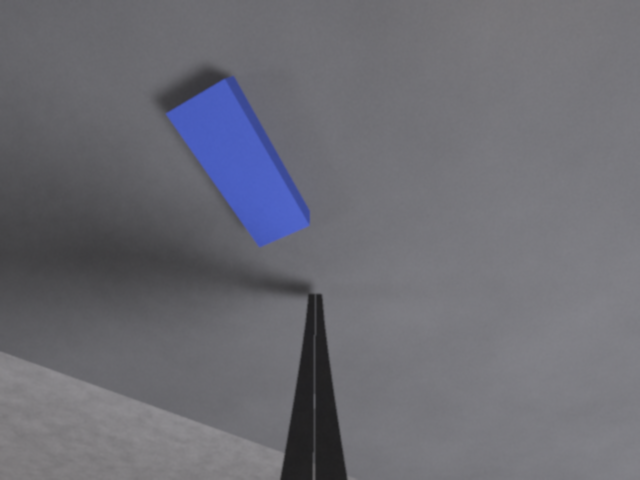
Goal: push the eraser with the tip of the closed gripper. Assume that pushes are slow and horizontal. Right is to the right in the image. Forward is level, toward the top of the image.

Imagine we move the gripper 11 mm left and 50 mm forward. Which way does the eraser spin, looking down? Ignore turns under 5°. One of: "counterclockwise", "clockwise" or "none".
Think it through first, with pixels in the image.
The push goes from [315, 299] to [283, 191].
In the image, it goes mostly up.
The center of mass is at [247, 169].
The push's line passes right of the center of mass.
Pushing up, right of the center of mass, turns it counterclockwise.
Answer: counterclockwise

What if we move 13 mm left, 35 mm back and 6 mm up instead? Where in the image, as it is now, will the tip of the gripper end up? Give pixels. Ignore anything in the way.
[289, 363]

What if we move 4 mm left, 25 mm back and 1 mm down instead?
[307, 336]

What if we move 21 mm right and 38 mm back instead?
[357, 357]

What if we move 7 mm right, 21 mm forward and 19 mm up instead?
[334, 290]
